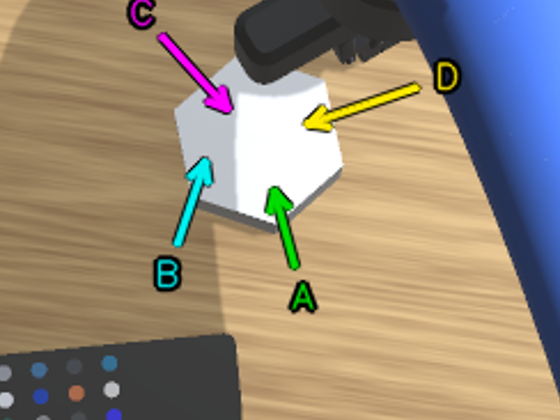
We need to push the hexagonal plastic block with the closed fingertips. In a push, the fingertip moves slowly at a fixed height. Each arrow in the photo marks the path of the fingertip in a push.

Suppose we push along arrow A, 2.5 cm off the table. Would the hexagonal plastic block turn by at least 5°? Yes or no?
No
